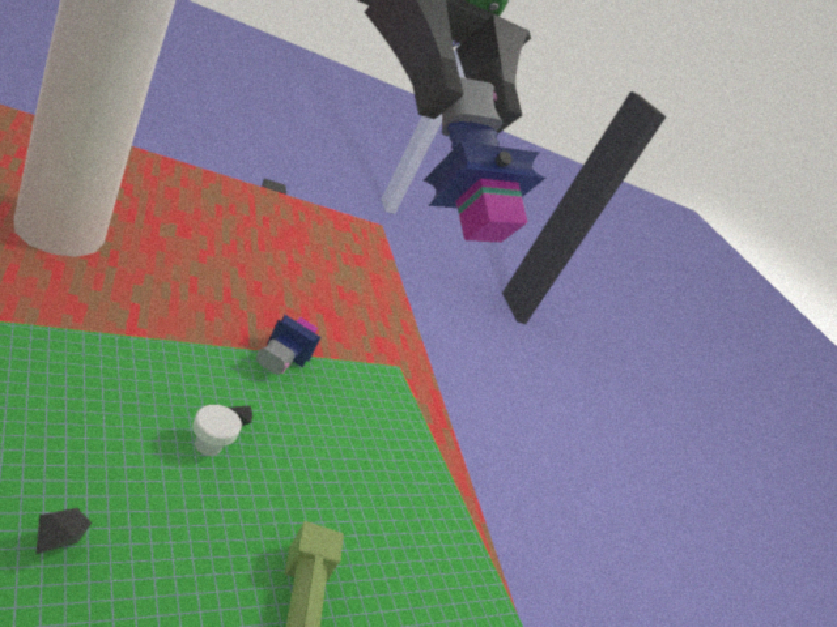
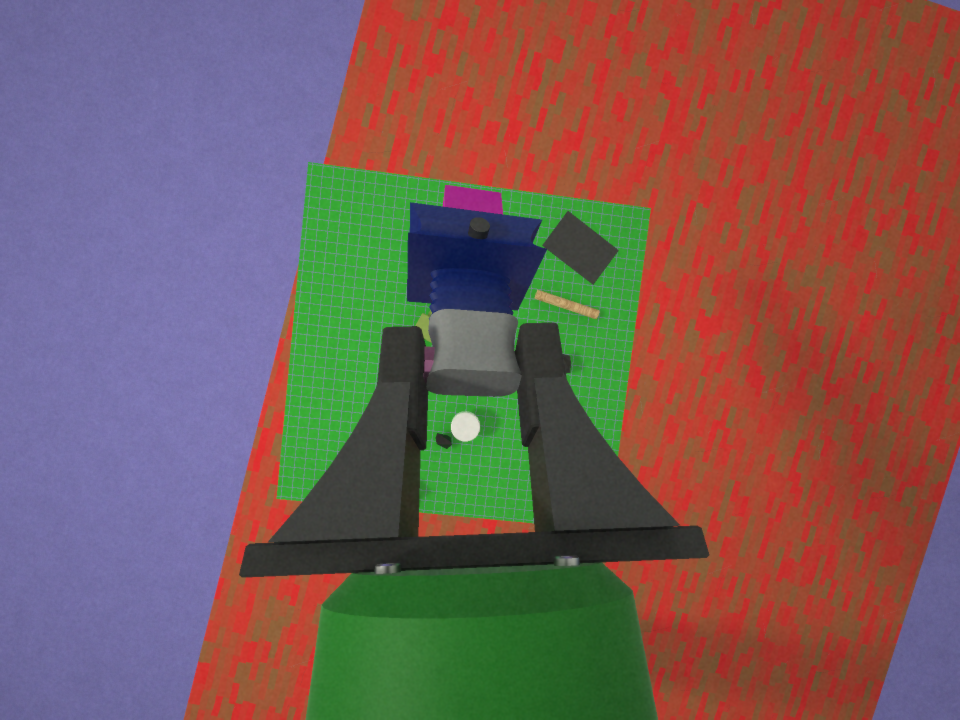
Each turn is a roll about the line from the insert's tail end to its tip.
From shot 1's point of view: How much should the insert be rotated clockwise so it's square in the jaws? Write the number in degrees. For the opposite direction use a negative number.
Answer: 10.3
